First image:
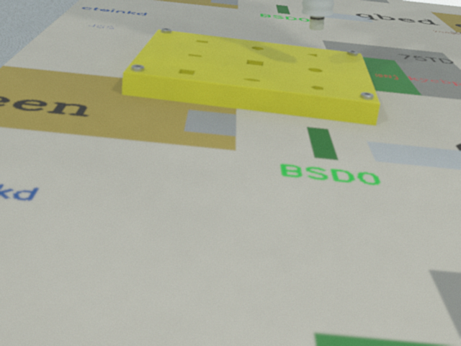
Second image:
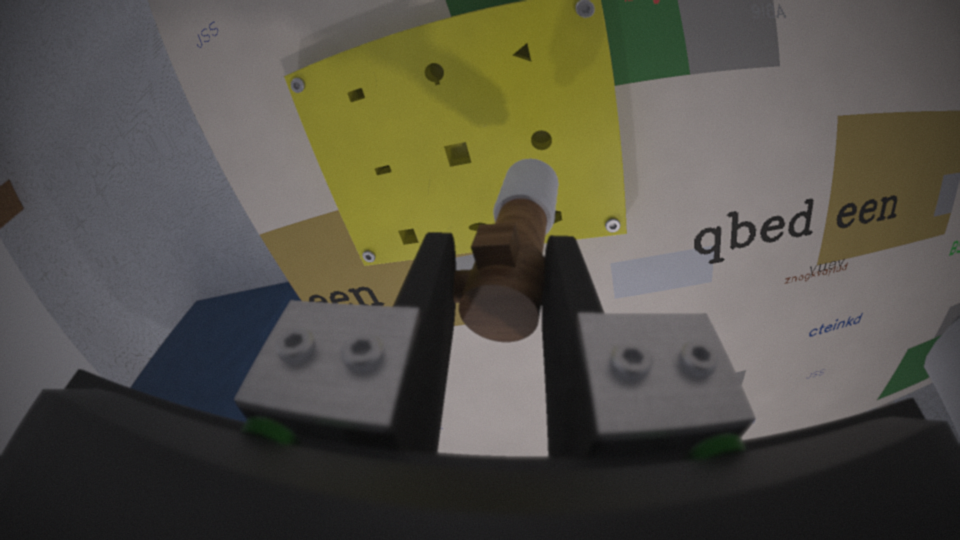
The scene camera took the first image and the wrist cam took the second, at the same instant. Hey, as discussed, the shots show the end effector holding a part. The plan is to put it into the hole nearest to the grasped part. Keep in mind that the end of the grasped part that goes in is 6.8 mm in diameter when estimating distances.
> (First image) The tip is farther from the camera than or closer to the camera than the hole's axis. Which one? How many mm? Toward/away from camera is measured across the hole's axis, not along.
2.7 mm closer

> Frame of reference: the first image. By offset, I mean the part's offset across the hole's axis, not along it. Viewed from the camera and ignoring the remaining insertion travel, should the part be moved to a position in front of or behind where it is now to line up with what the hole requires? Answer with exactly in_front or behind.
behind

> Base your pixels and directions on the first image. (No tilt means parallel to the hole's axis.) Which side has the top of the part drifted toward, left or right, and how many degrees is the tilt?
Left, 5°

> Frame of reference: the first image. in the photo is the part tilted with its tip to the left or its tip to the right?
right
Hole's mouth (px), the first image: (315, 70)
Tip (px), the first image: (316, 28)
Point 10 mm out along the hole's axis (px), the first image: (318, 50)
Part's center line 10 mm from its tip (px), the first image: (317, 7)
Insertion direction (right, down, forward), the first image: [-0.10, 0.91, 0.40]
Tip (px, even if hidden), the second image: (534, 171)
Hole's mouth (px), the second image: (541, 140)
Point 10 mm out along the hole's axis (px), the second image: (541, 150)
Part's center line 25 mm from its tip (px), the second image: (523, 215)
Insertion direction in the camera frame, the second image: [0.14, -0.60, 0.79]
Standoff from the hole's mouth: 20.6 mm
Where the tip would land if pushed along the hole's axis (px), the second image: (535, 148)
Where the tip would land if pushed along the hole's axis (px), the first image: (310, 70)
